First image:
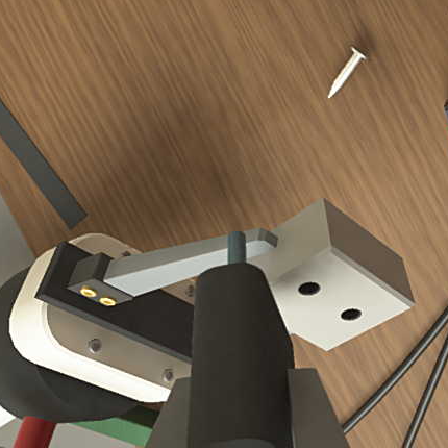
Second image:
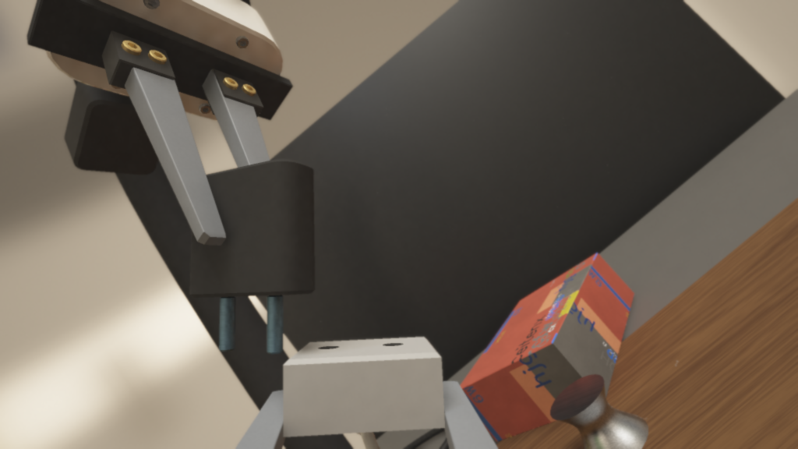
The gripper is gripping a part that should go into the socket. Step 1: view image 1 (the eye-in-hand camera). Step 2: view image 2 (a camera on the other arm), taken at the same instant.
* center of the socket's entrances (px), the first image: (330, 302)

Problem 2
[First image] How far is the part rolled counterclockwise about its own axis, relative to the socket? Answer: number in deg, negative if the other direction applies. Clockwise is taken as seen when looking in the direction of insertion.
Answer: -30

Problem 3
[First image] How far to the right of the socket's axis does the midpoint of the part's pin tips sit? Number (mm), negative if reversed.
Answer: -21
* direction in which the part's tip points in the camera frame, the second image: [0.04, 0.99, -0.14]
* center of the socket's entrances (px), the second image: (361, 346)

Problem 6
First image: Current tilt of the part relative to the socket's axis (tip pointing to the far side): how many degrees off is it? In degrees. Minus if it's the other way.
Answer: 0
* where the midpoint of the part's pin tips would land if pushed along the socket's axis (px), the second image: (250, 352)
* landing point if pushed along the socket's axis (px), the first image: (246, 257)
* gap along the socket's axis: 0 mm
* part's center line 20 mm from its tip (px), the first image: (248, 329)
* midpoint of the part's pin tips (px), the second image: (250, 351)

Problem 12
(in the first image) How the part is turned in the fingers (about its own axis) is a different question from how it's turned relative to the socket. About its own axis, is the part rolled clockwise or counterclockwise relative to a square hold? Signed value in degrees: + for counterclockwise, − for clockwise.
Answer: 12
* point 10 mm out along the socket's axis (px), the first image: (335, 334)

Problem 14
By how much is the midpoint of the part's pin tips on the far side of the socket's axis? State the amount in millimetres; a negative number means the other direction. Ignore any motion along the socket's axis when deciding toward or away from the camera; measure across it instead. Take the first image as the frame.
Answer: -24

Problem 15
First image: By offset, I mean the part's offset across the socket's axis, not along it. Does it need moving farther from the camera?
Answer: Yes.
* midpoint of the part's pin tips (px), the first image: (246, 258)
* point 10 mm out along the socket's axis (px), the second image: (360, 311)

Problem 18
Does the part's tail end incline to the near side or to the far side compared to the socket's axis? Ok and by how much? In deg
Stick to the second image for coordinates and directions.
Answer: 0 degrees

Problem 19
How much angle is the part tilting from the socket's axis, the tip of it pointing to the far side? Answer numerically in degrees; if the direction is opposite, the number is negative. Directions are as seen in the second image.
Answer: 0
